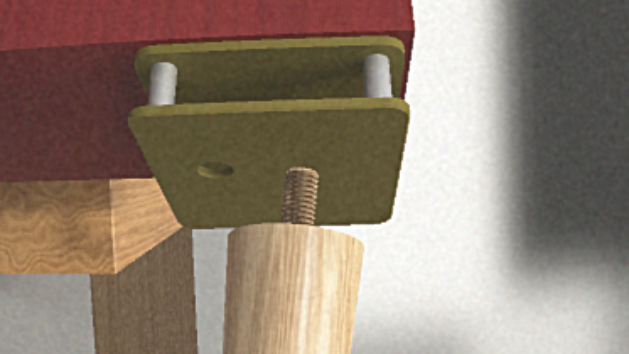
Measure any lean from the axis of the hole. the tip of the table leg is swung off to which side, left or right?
right
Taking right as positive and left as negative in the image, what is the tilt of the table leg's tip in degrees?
5°
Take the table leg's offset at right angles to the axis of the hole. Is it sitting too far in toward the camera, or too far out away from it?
Too far in toward the camera
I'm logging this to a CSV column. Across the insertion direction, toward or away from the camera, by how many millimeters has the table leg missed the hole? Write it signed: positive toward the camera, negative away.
17
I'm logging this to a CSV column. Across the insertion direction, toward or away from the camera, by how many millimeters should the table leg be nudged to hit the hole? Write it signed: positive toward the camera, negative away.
-17
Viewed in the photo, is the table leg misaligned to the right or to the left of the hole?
Right
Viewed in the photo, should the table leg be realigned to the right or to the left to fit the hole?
Left
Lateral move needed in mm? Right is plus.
-16 mm
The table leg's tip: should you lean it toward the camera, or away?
away
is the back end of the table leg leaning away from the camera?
yes
